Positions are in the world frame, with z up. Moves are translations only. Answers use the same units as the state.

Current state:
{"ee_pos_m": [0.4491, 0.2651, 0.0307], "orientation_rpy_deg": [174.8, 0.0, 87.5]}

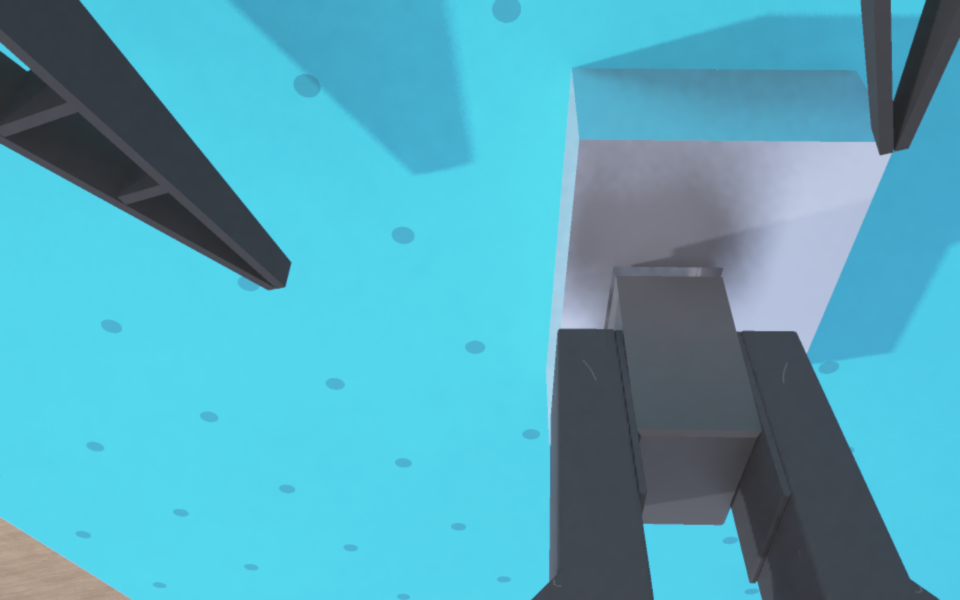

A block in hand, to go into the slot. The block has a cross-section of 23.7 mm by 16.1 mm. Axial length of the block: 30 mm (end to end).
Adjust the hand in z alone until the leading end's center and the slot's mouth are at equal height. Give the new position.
[0.4491, 0.2651, 0.0297]
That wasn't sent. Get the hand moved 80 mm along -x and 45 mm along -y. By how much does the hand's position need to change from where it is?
[-0.0800, -0.0450, 0.0000]
